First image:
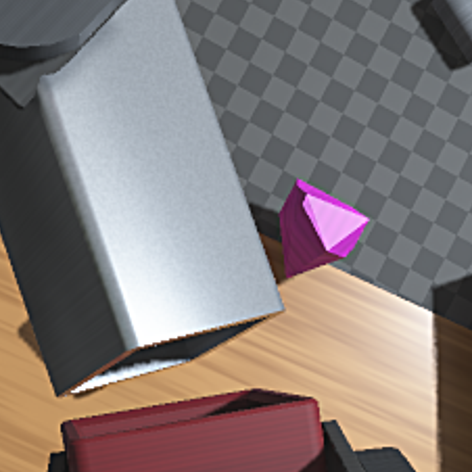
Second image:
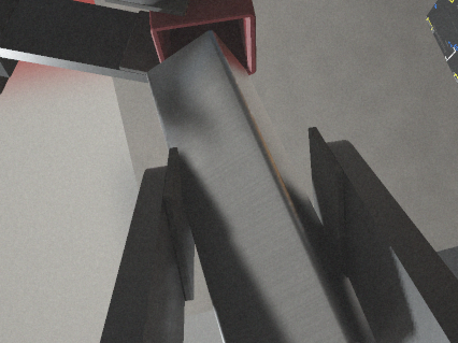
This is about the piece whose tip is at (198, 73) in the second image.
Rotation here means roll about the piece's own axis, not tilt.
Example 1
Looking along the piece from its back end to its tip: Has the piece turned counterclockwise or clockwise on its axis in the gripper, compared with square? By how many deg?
24° counterclockwise
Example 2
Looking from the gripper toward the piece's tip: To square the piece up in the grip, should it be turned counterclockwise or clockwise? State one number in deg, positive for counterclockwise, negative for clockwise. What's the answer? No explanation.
-24
